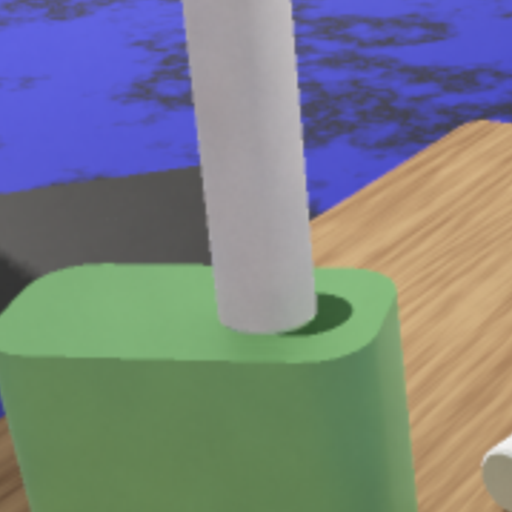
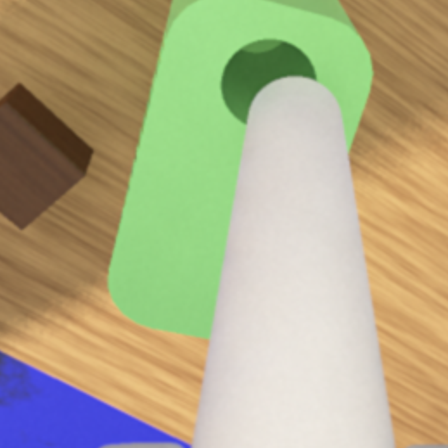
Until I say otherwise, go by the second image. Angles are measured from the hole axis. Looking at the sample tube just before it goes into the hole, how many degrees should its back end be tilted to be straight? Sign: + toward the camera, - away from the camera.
-3.3°
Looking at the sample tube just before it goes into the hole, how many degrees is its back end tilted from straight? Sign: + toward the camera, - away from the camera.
+3.3°
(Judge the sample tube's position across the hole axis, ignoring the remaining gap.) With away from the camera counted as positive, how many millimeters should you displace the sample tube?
-7 mm
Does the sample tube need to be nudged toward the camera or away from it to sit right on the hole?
Toward it
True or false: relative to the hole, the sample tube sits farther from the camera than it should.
True
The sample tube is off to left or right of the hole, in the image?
Right
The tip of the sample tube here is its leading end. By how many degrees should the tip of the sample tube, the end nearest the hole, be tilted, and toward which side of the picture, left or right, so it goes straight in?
4.8° to the left
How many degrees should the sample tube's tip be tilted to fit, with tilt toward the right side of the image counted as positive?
-4.8°
